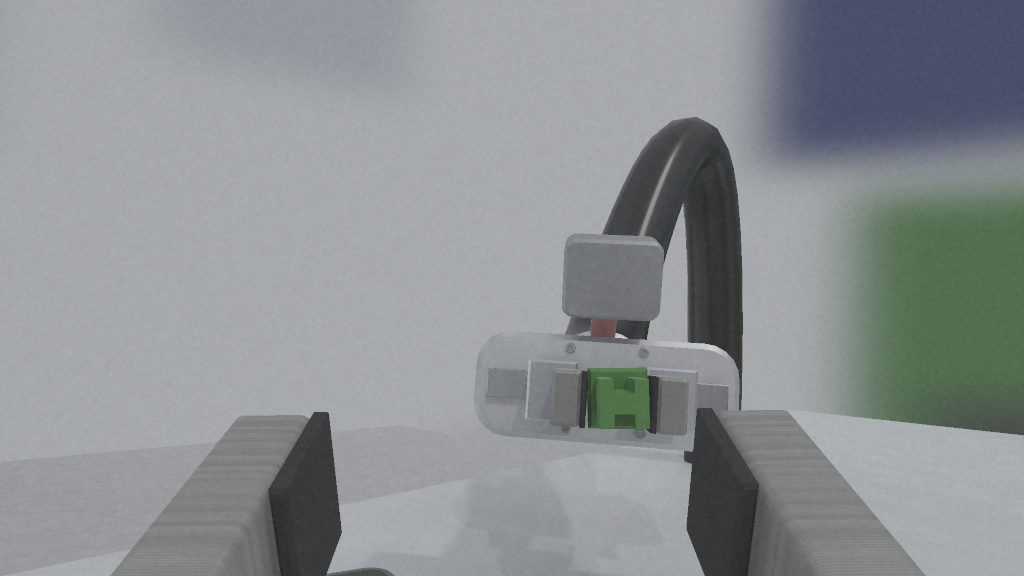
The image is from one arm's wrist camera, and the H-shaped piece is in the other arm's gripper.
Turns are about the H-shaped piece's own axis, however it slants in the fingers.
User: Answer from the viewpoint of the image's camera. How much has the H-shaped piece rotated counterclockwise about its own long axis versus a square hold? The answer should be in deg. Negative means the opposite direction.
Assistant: 4
